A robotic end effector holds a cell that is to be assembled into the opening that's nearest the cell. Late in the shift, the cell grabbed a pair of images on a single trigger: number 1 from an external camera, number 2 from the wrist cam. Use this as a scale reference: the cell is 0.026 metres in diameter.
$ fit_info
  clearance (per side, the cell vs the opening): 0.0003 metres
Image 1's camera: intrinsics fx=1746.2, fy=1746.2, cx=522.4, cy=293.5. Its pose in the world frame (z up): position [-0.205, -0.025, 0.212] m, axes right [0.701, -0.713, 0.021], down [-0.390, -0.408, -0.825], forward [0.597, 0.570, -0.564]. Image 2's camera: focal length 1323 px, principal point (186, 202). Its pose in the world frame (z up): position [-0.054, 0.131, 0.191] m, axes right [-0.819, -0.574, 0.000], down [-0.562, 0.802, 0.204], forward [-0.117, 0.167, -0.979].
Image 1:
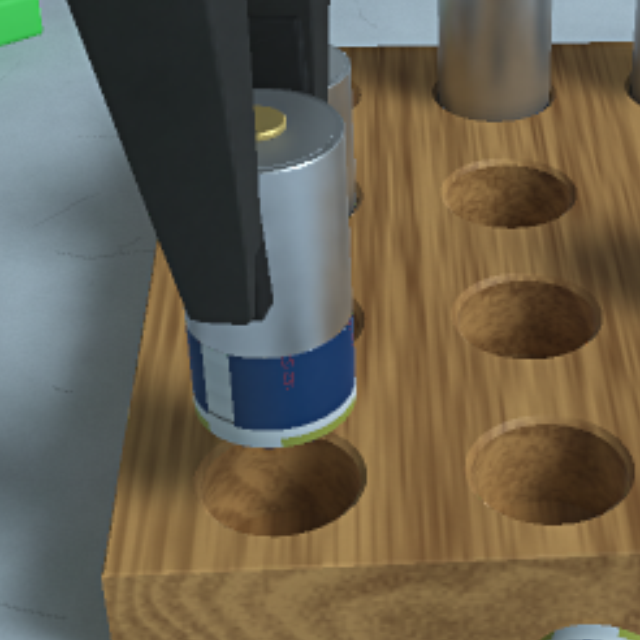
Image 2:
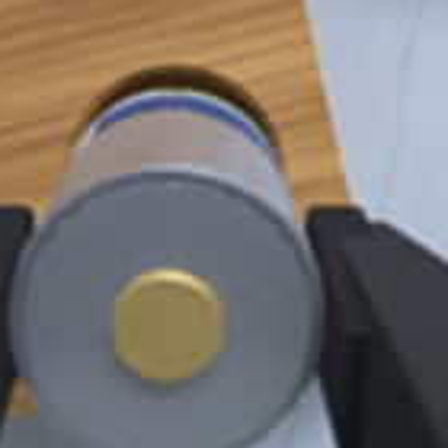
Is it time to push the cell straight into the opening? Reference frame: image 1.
Yes. It's lined up and straight, so push it straight in.
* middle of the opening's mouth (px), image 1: (280, 478)
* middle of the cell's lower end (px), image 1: (276, 399)
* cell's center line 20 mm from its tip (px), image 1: (268, 297)
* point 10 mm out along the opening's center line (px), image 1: (277, 431)
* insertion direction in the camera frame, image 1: [-0.02, 0.83, 0.56]
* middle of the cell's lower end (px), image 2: (173, 199)
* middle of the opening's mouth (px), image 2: (174, 174)
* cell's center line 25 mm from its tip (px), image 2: (170, 250)
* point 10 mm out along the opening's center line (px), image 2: (173, 189)
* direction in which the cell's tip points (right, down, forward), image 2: [0.00, -0.21, 0.98]
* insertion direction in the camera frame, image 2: [0.00, -0.20, 0.98]
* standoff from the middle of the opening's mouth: 16.8 mm
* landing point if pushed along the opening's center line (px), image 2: (174, 173)
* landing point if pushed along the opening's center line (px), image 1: (281, 478)
